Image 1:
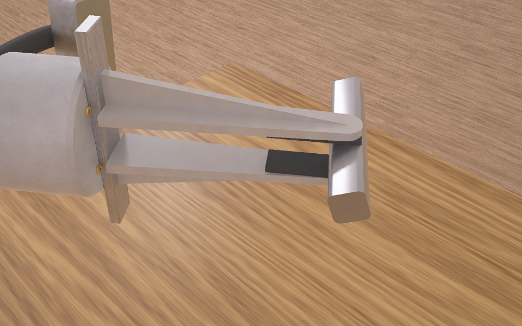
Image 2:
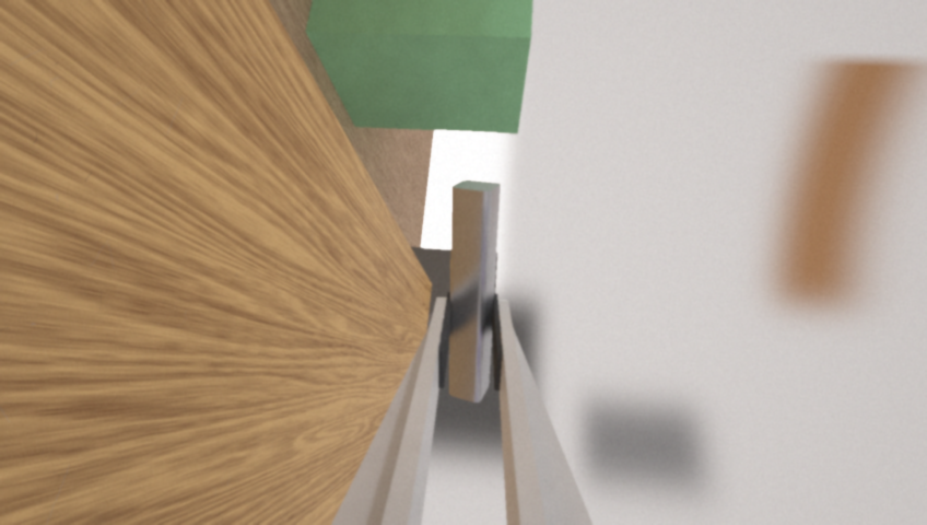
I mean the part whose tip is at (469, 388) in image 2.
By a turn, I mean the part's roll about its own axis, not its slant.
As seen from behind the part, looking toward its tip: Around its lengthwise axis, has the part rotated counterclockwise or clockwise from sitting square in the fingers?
Clockwise
